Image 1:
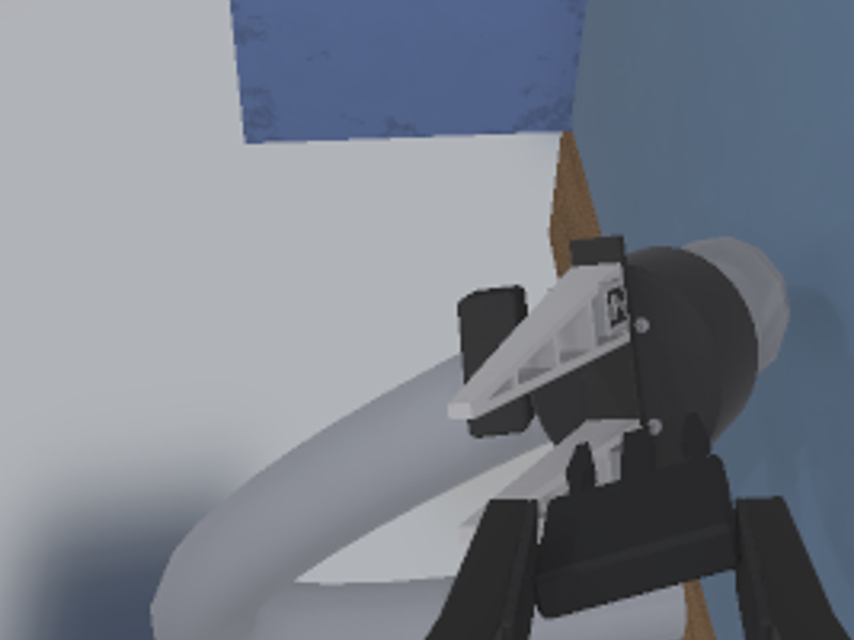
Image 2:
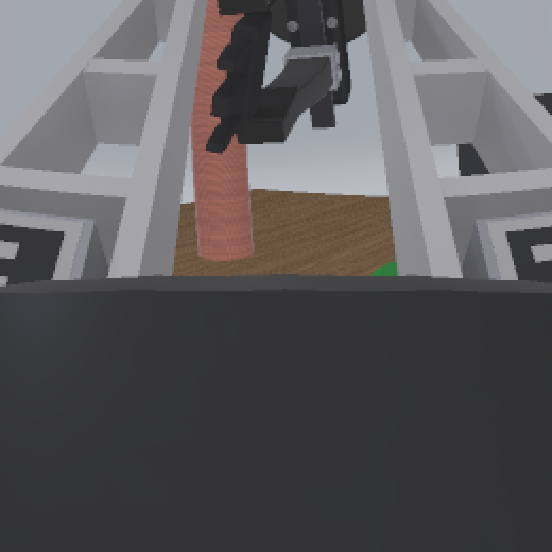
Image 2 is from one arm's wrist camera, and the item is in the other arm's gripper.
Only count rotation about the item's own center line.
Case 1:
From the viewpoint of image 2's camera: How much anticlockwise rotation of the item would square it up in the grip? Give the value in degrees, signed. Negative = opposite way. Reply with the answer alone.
15

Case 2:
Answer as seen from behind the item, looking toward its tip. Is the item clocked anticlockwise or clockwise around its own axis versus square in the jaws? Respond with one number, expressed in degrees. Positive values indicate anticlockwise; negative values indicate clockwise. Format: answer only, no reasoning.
15
